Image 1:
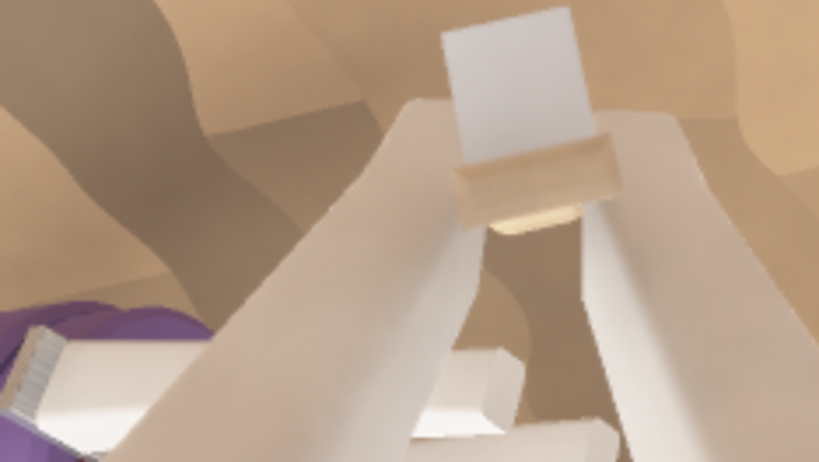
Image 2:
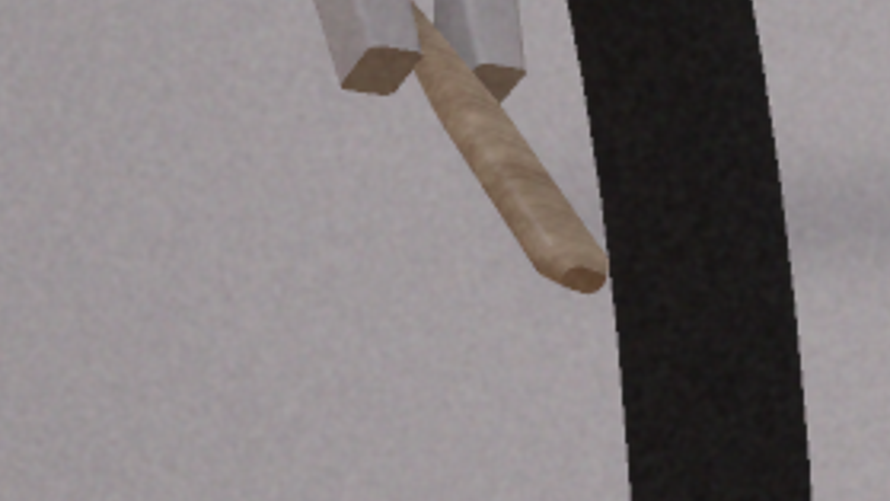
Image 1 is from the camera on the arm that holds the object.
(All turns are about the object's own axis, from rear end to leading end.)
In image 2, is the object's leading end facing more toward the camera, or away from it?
toward

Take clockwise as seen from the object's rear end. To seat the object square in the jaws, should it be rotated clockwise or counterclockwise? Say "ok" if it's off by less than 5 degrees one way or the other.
clockwise

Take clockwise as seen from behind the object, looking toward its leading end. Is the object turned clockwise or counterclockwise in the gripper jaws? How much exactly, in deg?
16 degrees counterclockwise
